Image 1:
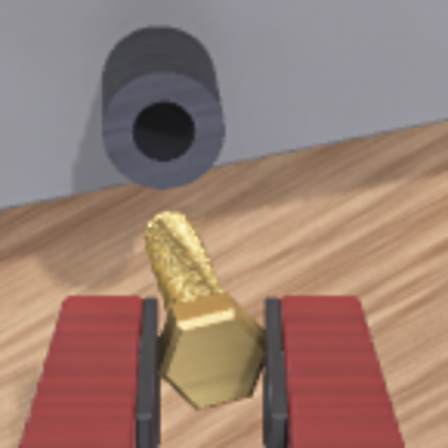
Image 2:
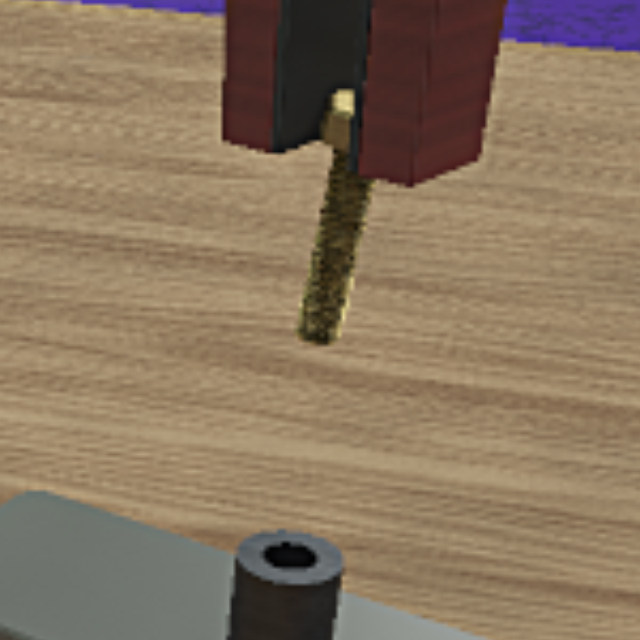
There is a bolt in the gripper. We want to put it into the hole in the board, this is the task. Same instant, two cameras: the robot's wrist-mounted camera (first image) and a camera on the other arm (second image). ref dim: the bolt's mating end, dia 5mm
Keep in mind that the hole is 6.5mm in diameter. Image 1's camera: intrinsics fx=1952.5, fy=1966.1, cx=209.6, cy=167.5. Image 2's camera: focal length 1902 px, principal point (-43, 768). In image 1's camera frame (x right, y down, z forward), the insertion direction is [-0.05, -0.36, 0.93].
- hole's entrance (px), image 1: (163, 131)
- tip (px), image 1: (170, 235)
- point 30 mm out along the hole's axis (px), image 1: (174, 247)
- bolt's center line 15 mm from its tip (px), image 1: (195, 305)
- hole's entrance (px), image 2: (290, 556)
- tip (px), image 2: (316, 336)
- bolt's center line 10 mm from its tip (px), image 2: (335, 251)
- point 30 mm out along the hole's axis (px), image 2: (320, 315)
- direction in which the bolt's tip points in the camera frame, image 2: [-0.08, 0.76, 0.65]
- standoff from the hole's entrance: 27.4 mm
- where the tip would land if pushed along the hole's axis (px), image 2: (288, 555)
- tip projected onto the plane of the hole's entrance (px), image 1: (161, 131)

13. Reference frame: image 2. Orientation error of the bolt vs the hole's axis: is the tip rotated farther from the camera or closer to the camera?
farther

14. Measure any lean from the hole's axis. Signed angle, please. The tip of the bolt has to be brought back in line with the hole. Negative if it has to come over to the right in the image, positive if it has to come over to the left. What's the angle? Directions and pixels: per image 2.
-5°

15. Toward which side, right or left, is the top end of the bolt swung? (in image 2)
right
